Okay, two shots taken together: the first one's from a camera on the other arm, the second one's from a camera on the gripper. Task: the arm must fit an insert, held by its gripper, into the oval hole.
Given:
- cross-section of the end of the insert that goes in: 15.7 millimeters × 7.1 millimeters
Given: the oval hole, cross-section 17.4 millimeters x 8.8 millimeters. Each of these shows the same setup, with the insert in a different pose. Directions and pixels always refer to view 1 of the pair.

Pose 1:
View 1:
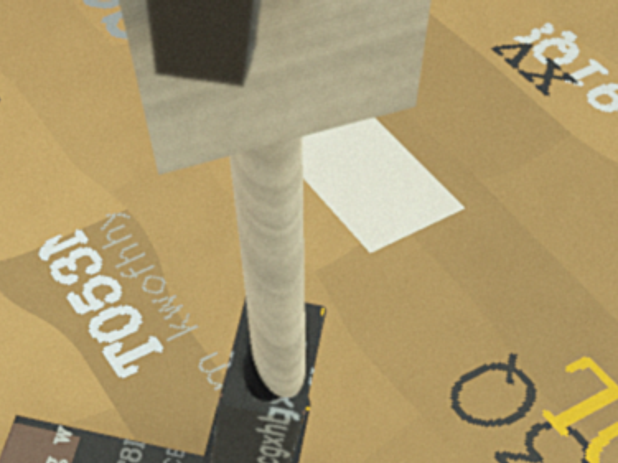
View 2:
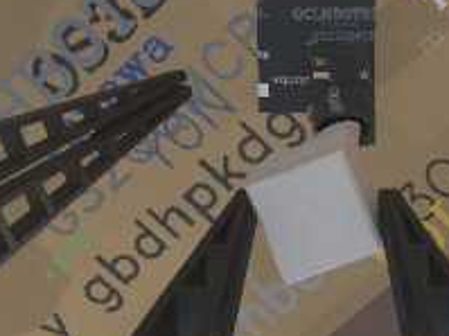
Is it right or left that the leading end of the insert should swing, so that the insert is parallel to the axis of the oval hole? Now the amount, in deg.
8° left
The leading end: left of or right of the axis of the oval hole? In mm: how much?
0.5 mm right
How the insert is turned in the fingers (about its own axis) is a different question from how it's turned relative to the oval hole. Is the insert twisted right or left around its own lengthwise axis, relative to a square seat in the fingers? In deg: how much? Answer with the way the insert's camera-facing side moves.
23° right
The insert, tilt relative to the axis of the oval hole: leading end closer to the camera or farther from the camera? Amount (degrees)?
6° farther
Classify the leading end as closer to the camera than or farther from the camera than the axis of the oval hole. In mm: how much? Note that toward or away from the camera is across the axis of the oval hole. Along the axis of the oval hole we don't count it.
2.1 mm closer
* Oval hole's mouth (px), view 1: (274, 351)
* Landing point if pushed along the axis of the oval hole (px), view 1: (275, 363)

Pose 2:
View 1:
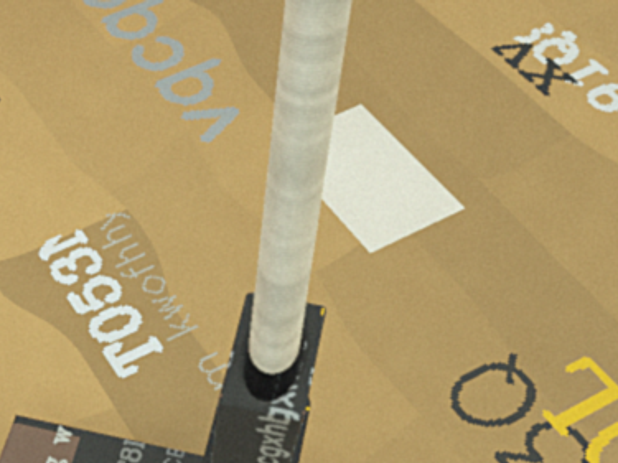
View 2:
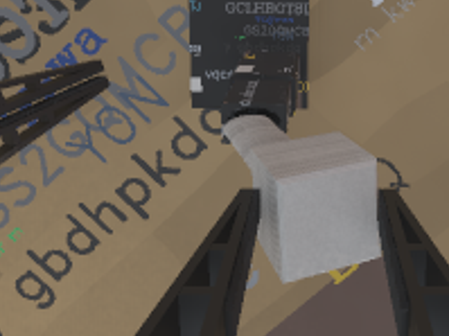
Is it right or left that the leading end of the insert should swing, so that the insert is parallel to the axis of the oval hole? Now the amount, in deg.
4° left
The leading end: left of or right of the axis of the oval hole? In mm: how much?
0.2 mm left
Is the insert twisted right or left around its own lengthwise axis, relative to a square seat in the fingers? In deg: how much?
4° right
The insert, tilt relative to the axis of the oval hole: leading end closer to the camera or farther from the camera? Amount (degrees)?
21° closer
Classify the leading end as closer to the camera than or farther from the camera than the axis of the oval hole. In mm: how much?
1.6 mm closer
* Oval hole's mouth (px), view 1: (274, 351)
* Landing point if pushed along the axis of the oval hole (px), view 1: (270, 360)

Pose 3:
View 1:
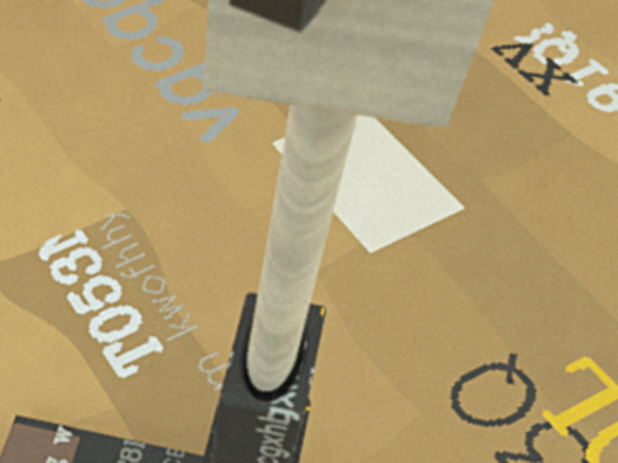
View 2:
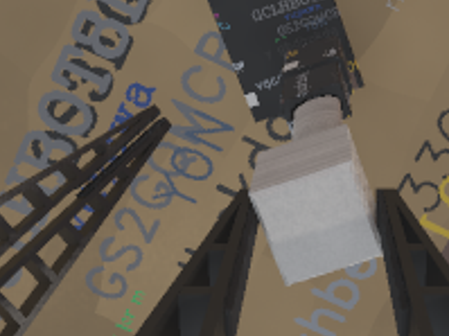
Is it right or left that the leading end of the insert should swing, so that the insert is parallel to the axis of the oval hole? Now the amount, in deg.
0°
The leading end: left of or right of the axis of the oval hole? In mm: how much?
0.3 mm left
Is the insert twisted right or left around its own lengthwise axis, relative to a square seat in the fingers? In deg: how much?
19° right
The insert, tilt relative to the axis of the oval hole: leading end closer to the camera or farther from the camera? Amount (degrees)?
0°
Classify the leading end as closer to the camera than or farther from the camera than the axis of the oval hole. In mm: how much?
0.5 mm farther
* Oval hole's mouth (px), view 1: (274, 351)
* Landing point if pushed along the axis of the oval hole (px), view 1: (273, 348)

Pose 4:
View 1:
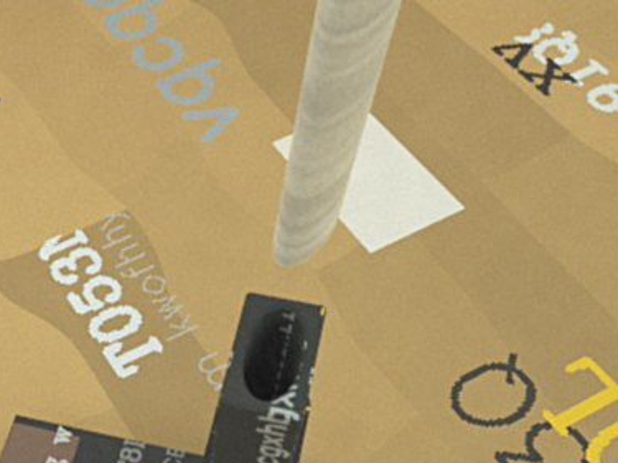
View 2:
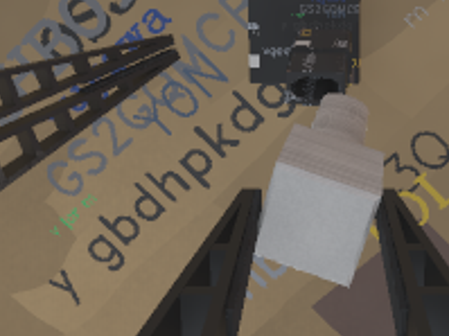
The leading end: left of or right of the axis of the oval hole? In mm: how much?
0.7 mm right
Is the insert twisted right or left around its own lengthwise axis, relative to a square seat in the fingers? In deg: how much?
16° left
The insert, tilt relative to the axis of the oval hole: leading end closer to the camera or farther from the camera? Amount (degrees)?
4° farther
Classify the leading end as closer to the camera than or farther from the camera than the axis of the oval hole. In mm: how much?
11.0 mm farther
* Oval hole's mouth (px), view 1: (274, 351)
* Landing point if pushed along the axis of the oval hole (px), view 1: (291, 296)
